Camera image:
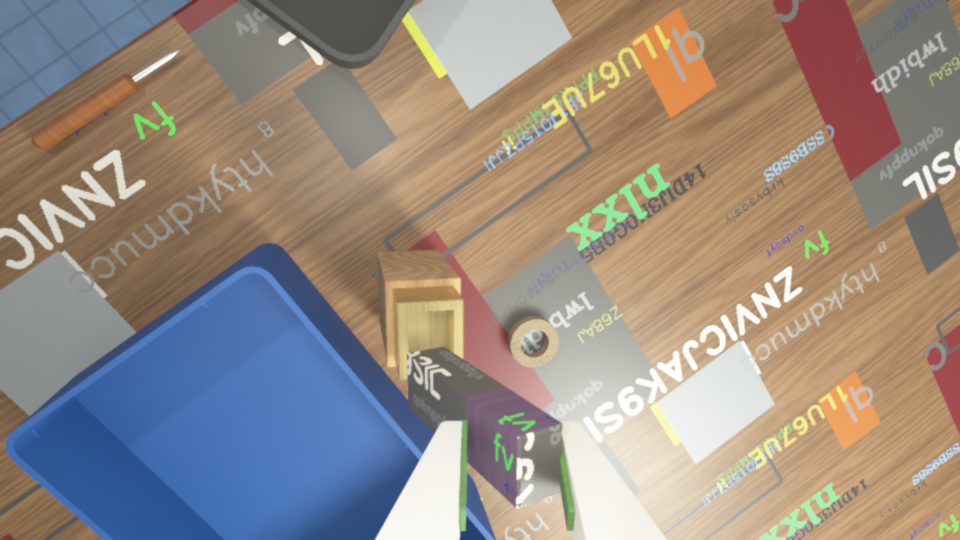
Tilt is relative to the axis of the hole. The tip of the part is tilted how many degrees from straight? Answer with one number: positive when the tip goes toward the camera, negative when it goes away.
+6°

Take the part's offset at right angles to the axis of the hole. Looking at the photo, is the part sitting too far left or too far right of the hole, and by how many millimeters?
Too far left, 6 mm

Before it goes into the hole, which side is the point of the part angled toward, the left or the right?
It's angled toward the left.
